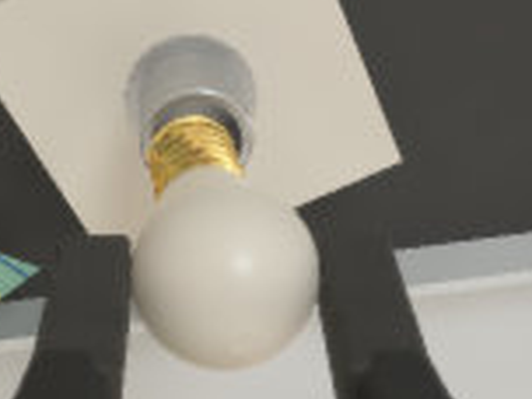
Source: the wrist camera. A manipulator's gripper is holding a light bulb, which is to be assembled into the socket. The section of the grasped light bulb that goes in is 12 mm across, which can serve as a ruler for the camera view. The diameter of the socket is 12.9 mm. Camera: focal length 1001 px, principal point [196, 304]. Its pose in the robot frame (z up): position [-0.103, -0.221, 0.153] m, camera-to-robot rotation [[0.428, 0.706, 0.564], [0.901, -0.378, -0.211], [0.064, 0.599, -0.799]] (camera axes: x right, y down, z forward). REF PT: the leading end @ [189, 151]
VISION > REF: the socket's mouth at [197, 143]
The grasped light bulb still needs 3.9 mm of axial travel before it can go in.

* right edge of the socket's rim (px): [242, 137]
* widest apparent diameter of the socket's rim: 92 px
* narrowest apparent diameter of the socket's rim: 81 px
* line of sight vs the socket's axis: 28°
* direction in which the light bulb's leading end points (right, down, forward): [-0.16, -0.68, 0.71]
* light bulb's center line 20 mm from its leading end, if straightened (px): [199, 230]
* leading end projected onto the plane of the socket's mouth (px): [187, 137]
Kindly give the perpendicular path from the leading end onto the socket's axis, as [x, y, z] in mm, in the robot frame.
[1.4, 0.7, 0.0]
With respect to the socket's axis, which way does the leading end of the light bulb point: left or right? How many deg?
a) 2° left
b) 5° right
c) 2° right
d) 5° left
d
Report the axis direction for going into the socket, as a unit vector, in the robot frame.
[0.00, 0.00, -1.00]
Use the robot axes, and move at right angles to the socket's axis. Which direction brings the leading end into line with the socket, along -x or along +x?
+x
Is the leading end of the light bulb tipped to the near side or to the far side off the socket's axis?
near side
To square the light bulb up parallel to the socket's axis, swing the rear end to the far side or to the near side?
near side
